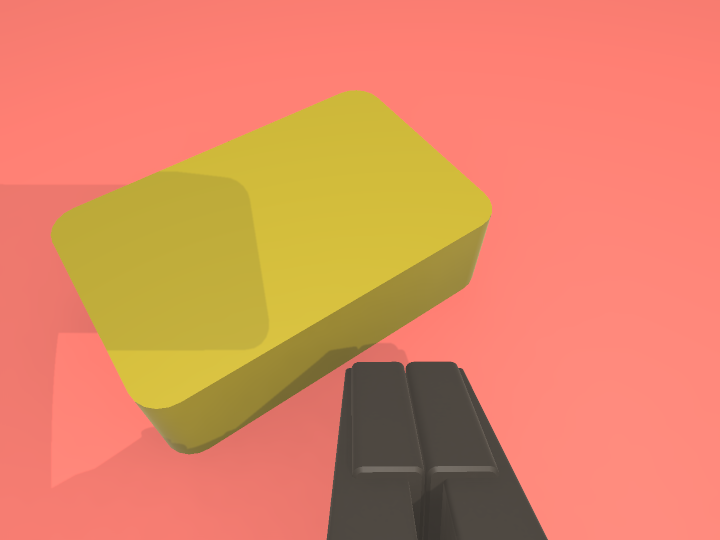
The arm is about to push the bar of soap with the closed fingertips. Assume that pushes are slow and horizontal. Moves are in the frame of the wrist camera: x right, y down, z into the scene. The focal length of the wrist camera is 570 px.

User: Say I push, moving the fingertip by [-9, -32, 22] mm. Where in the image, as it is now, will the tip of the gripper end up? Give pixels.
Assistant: [353, 253]

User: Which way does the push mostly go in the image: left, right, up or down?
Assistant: up

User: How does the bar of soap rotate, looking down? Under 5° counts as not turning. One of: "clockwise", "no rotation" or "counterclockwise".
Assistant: counterclockwise

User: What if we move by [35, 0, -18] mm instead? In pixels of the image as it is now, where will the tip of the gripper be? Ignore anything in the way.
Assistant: [632, 448]

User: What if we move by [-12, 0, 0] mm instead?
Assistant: [341, 417]
